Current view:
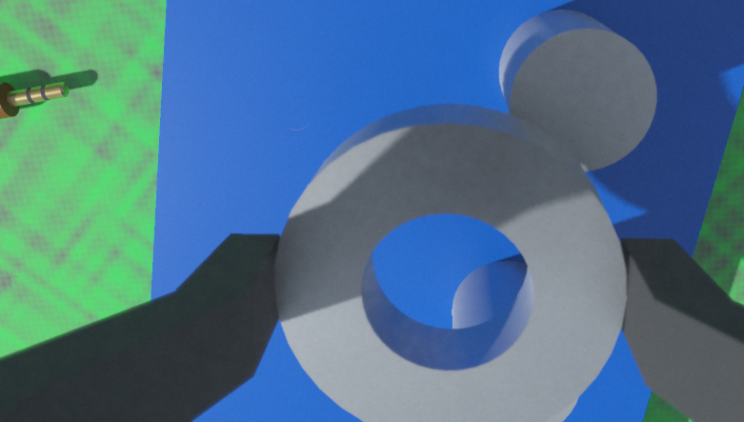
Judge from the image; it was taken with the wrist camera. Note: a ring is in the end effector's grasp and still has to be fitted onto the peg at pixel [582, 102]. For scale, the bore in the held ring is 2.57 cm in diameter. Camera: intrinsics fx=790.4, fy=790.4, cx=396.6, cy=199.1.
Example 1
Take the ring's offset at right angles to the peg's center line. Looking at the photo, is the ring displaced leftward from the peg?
Yes

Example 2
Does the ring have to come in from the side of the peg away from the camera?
Yes

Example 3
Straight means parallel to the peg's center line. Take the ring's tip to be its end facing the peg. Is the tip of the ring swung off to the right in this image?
Yes.

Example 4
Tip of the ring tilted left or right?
Right

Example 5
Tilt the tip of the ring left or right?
Left
